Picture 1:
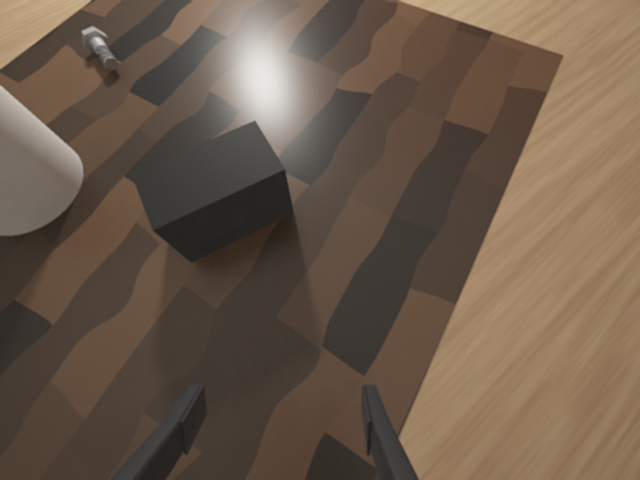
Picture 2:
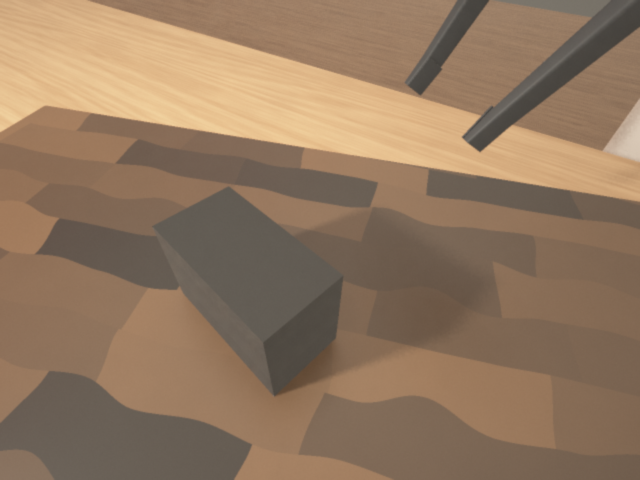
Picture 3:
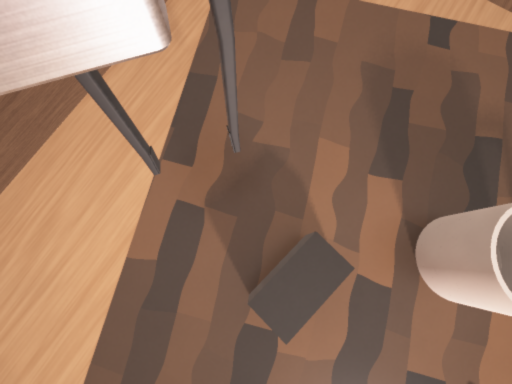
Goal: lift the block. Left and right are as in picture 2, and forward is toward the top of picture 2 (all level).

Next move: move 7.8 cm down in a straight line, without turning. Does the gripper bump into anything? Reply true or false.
true
